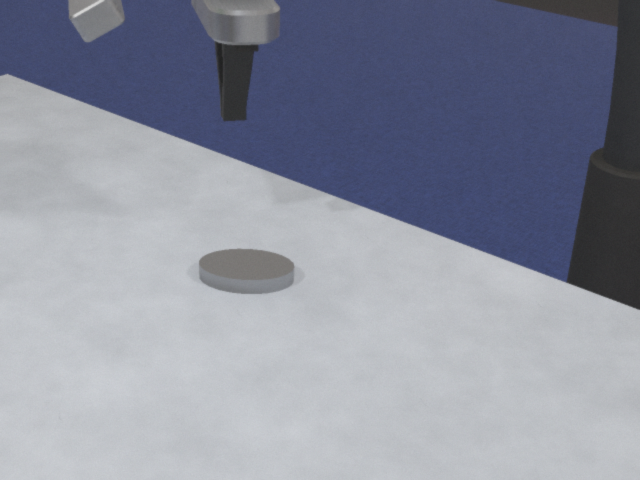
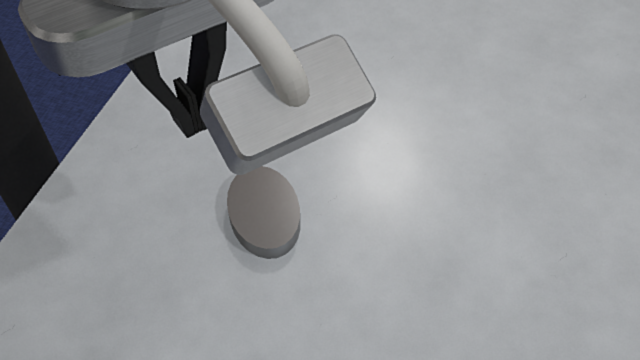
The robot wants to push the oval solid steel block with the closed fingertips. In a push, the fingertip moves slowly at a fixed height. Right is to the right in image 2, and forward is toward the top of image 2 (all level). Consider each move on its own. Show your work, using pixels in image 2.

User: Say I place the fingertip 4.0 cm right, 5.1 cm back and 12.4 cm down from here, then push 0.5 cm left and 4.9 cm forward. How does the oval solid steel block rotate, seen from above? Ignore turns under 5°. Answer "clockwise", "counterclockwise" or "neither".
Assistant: Center of mass: [263, 210]
Path: [268, 299] to [265, 242]
The line of the push goes through the center of mass.
That leaves almost no lever to turn it.
Answer: neither

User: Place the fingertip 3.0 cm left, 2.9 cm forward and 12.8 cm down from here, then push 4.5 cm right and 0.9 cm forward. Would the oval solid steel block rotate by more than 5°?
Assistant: Center of mass: [263, 210]
Path: [184, 211] to [242, 201]
Looking along the push, its line passes 1.4 cm left of the center of mass.
Pushing on the left turns it clockwise.
Answer: Yes
